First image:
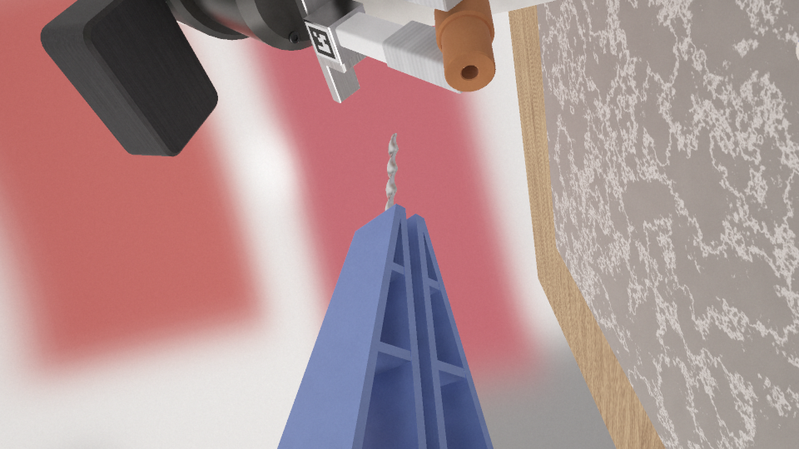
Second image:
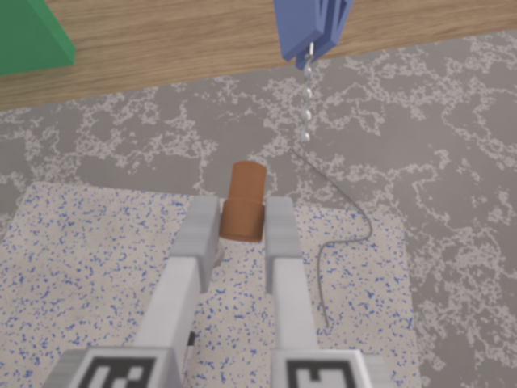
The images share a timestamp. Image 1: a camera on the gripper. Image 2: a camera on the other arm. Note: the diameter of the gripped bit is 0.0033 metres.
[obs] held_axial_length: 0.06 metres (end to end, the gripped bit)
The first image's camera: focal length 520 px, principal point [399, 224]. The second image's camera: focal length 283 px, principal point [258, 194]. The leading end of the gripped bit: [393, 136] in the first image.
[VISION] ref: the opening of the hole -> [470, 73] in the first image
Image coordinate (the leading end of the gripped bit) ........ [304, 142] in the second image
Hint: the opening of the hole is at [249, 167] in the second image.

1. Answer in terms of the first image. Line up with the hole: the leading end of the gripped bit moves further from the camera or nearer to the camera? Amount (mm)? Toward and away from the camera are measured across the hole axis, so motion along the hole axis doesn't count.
22.2 mm nearer
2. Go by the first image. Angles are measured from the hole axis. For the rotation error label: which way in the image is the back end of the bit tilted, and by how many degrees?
Left, 2°
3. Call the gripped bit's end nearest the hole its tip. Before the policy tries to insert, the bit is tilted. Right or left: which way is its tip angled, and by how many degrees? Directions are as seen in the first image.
Right, 2 degrees
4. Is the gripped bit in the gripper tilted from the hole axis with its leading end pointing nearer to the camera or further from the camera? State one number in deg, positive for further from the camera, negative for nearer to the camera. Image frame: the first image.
1
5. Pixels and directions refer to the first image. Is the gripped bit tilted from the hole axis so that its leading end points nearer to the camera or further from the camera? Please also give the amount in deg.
1° further
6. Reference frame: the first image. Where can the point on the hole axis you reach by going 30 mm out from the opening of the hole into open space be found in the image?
[480, 151]
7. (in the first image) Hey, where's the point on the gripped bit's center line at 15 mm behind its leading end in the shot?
[392, 171]
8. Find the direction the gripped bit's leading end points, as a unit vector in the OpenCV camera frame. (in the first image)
[0.03, -0.81, 0.59]
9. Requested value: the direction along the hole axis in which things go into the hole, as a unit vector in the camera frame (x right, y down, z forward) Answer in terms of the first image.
[-0.01, -0.82, 0.57]
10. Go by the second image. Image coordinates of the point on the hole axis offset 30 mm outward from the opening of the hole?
[258, 105]
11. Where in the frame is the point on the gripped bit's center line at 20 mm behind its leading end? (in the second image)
[307, 89]
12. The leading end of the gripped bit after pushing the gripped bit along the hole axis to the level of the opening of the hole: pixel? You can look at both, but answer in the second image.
[304, 144]
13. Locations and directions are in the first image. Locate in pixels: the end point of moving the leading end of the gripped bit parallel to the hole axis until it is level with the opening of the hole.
[393, 134]
